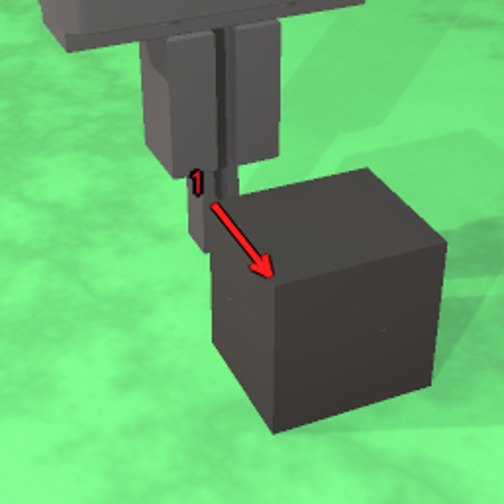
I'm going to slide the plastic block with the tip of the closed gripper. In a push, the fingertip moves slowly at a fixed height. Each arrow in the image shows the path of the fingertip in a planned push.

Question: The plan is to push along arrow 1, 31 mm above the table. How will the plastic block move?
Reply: It slides, and turns counterclockwise by about 20° (seen from above).
